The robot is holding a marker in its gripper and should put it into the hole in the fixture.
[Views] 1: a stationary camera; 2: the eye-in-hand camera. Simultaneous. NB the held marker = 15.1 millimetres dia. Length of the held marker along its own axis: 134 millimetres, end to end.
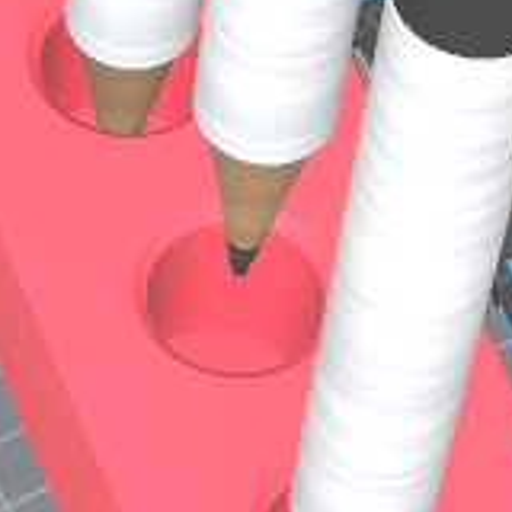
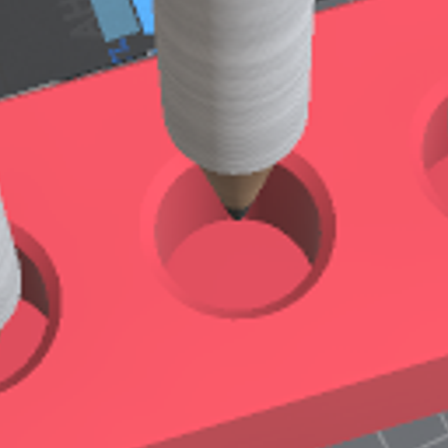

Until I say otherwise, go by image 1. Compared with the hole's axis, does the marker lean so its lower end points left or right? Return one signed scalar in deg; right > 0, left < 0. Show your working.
Lower end at [239, 271]
30 mm back along its center line: [264, 112]
If it were straight, that would be at [264, 113]
The difference has a component of 0.1 px right
At about 9.75 px/mm, that's 0.1 / 9.75 = 0.0 mm
Its top leans asin(0.0 / 30) = 0° that way
=> 0
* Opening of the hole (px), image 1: [236, 288]
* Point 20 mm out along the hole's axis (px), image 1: [253, 186]
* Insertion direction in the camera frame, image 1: [0.00, 0.47, 0.88]
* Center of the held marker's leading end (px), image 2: [237, 215]
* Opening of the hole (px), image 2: [237, 225]
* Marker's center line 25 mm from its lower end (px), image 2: [235, 130]
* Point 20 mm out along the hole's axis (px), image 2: [237, 161]
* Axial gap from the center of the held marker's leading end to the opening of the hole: 3.4 mm
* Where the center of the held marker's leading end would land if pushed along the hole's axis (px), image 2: [237, 225]
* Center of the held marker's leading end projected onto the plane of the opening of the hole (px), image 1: [236, 288]
